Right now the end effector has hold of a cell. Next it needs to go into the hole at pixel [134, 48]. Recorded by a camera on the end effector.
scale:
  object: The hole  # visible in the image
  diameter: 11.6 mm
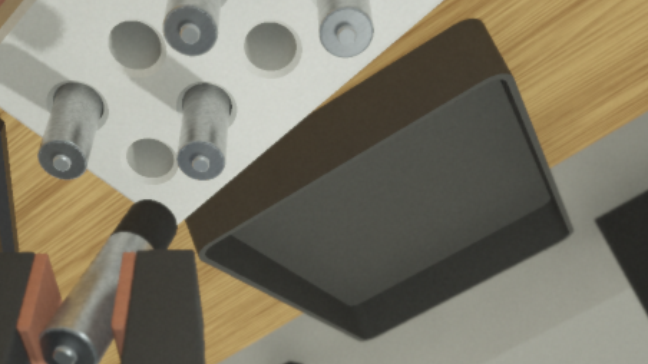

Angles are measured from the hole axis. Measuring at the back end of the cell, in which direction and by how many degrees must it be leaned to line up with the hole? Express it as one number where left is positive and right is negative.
-14°

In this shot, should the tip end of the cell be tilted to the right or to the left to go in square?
It should be tilted to the left.

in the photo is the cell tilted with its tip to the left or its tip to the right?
right

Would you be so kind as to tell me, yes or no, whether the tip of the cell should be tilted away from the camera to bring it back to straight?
No

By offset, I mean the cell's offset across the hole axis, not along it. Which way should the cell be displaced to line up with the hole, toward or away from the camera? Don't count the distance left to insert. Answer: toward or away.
toward

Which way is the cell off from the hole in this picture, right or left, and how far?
Right, 10.3 mm

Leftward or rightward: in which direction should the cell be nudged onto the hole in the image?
Leftward

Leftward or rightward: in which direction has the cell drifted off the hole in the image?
Rightward
